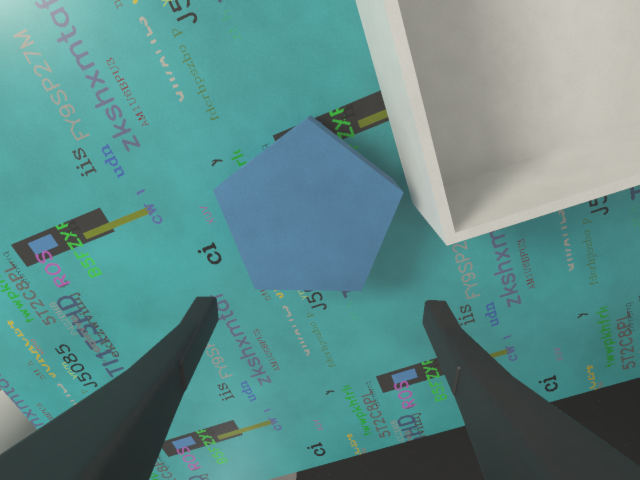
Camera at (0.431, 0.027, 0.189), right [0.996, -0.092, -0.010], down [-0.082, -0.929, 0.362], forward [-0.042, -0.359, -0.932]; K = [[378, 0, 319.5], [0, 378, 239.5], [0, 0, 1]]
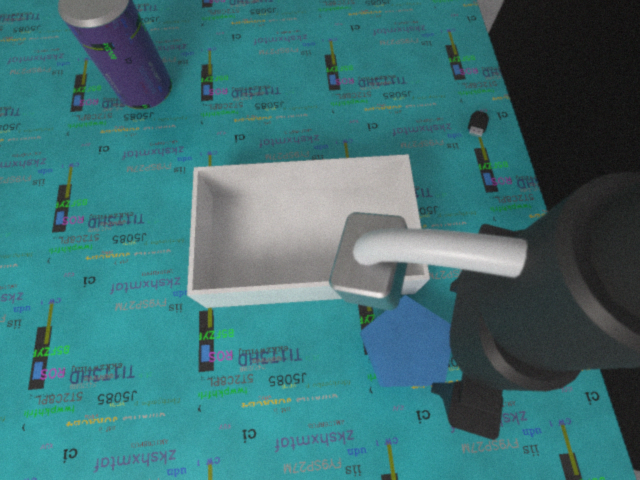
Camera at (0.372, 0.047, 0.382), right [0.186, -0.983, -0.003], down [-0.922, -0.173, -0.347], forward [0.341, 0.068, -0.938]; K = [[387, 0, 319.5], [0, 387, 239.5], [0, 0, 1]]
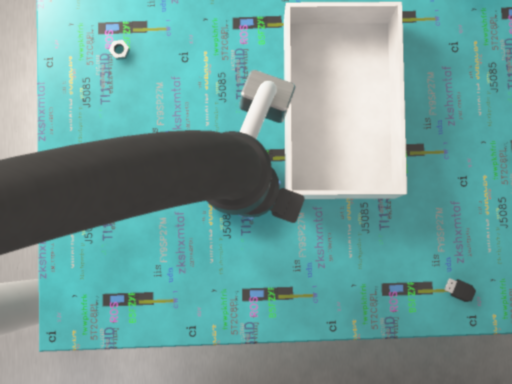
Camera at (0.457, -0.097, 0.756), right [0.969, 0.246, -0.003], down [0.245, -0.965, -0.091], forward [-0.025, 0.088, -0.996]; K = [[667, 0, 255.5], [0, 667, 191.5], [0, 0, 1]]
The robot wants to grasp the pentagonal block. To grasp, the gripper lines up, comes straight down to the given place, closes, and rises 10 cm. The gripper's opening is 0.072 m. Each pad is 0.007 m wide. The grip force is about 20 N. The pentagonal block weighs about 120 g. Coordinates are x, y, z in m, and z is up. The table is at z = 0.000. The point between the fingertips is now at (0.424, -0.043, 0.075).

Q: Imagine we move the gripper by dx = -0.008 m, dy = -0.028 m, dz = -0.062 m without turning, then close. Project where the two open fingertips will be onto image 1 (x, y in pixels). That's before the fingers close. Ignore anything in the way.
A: (244, 293) and (379, 295)

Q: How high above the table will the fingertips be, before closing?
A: 0.012 m

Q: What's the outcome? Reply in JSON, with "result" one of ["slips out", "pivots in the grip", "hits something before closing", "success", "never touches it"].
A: {"result": "never touches it"}
